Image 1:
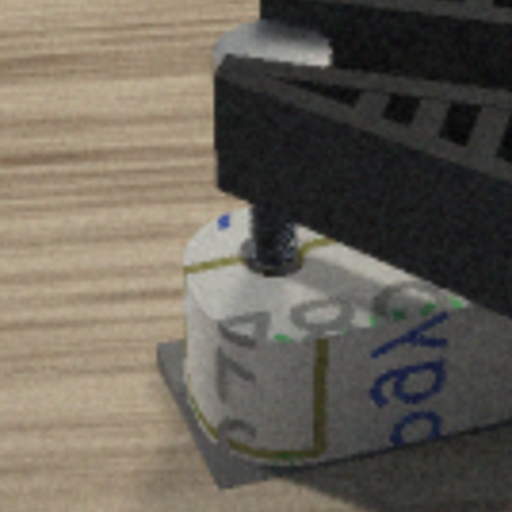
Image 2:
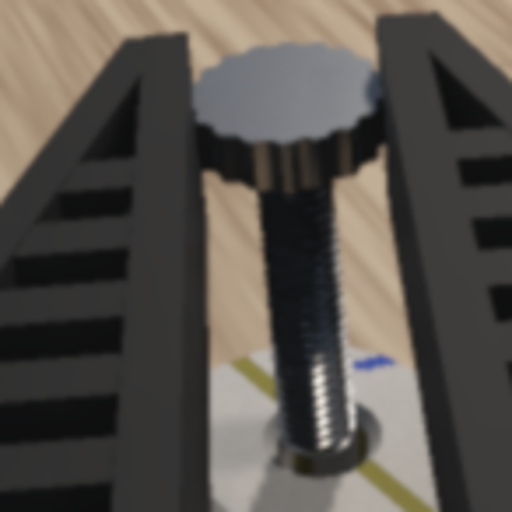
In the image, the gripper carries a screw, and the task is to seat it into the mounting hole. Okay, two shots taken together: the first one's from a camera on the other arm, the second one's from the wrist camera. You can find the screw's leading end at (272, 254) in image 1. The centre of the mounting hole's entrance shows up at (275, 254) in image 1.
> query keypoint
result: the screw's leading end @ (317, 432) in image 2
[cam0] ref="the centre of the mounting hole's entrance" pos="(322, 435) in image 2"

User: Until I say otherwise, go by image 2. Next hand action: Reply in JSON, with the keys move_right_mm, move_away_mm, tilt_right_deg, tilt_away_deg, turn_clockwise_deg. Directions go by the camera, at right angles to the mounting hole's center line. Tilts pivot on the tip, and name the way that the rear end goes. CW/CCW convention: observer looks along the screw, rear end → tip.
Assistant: {"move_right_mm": 0.4, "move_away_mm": -0.2, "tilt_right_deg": 0, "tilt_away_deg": 0, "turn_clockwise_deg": 0}
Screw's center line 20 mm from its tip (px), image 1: (272, 124)
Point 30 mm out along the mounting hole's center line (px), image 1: (275, 53)
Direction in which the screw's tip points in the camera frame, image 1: [0.05, 0.75, 0.65]
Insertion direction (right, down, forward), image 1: [0.05, 0.76, 0.65]
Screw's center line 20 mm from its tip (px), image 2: (297, 211)
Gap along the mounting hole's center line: 0.02 cm
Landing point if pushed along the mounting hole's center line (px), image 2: (317, 434)
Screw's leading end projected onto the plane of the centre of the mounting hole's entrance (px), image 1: (272, 255)
